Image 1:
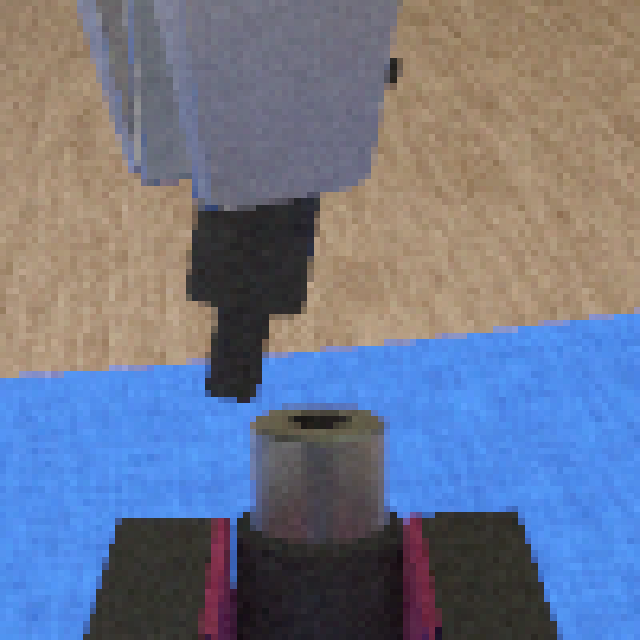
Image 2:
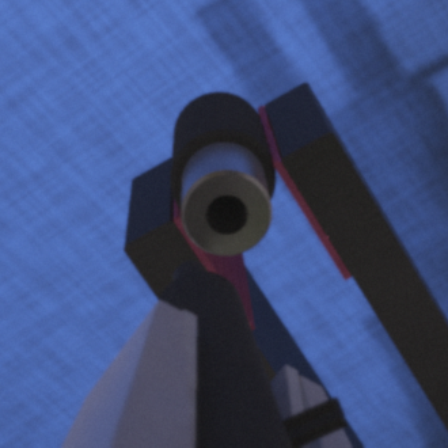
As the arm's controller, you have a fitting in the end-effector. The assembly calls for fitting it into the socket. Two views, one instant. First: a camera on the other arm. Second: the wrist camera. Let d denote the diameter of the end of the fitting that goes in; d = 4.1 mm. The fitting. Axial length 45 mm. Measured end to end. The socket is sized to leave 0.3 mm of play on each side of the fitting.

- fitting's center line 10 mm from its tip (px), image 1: (249,266)
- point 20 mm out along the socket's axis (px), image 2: (239,334)
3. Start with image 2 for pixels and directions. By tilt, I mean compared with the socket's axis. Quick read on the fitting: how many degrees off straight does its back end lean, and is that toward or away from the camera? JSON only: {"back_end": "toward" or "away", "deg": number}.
{"back_end": "toward", "deg": 5}
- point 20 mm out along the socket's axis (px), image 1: (318,164)
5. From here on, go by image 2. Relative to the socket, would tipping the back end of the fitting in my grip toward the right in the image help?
No
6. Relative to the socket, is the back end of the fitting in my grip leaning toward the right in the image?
Yes
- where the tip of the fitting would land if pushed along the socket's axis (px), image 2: (190,263)
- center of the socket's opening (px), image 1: (319,420)
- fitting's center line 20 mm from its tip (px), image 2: (218,402)
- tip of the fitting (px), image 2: (190,277)
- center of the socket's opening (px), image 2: (226,215)
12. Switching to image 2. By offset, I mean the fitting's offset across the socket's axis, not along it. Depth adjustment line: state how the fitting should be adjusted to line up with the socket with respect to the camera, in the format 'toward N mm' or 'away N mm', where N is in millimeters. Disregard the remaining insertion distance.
toward 5.7 mm
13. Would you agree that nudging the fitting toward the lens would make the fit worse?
No
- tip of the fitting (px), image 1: (231,395)
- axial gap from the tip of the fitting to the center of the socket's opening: 2.8 mm
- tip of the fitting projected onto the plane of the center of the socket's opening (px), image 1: (231,430)
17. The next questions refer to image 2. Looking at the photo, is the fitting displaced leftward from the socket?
Yes
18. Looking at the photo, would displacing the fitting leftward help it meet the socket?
No
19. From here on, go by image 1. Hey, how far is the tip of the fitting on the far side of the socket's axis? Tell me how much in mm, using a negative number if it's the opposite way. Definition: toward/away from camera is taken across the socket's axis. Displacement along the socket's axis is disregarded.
-2.8
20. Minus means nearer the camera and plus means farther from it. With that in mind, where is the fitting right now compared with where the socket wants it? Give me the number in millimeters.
-2.8 mm
